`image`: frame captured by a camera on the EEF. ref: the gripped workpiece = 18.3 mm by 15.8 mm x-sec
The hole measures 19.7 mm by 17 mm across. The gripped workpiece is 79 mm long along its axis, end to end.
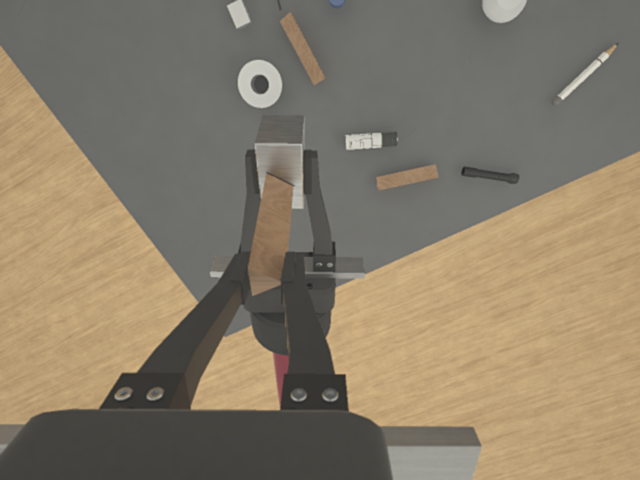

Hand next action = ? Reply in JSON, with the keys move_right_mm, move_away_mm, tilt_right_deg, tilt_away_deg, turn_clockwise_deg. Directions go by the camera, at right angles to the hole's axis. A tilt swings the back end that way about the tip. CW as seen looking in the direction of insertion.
{"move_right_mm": 0.3, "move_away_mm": -0.1, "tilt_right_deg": 0, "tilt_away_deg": 0, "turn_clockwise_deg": 0}
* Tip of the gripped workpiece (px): (276, 186)
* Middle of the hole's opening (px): (276, 185)
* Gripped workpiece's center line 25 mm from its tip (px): (272, 211)
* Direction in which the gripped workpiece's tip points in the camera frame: [-0.01, -0.66, 0.75]
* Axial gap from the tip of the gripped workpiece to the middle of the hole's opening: 0.8 mm
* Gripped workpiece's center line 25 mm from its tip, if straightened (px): (272, 211)
